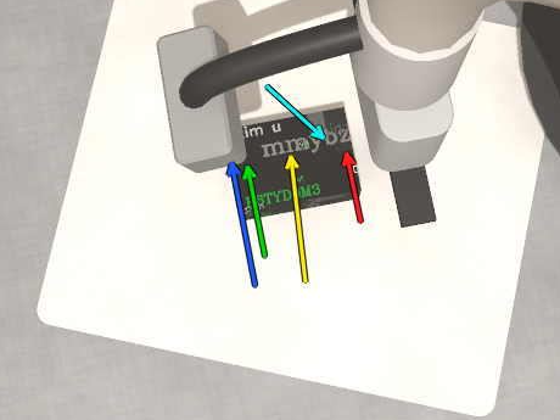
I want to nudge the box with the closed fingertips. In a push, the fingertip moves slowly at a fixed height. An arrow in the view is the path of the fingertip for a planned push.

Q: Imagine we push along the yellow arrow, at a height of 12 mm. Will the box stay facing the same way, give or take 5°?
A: Yes.
